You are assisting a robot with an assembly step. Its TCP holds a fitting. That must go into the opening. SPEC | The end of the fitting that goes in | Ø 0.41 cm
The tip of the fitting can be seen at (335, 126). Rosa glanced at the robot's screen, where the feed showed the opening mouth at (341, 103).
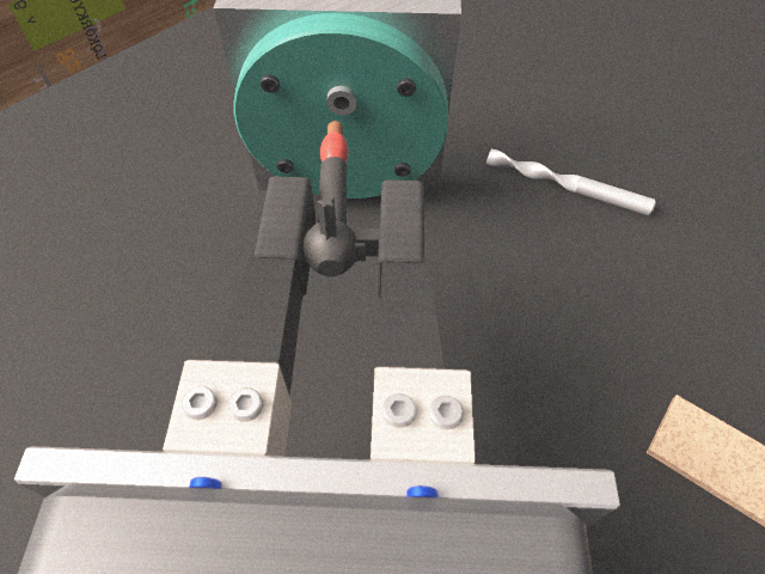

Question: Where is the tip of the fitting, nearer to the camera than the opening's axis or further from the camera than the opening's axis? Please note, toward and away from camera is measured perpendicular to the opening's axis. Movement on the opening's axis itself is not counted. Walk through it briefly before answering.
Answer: Tip at (335, 126), opening at (341, 103)
Gap along the axis ≈ 19.0 mm
Pushed straight in, it lands at (340, 81)
Its miss has a component of 21.6 px nearer to the camera
Scale that way ≈ 2.79 px/mm
Offset = 21.6 / 2.79 = 7.7 mm
So: Nearer

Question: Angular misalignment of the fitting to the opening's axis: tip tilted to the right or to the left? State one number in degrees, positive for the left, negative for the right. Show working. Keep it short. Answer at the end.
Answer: Tip at (335, 126)
50 mm back along its center line: (330, 265)
If it were straight, that would be at (316, 280)
The difference has a component of 11.8 px to the right
At about 4.62 px/mm, that's 11.8 / 4.62 = 2.6 mm
Its back end leans asin(2.6 / 50) = 3° that way, so its tip points to the left
So: 3

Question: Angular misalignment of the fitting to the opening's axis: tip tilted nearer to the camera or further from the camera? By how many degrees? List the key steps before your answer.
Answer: If it were straight, the fitting would be seen about 42° from end-on
It's seen about 35° from end-on
Its back end leans 42 - 35 = 7° nearer to the camera, so its tip points further from the camera
So: 7 deg further
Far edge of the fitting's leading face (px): (334, 131)
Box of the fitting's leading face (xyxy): [329, 121, 341, 131]
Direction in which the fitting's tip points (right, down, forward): [-0.03, -0.77, 0.64]
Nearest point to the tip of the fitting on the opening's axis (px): (336, 147)
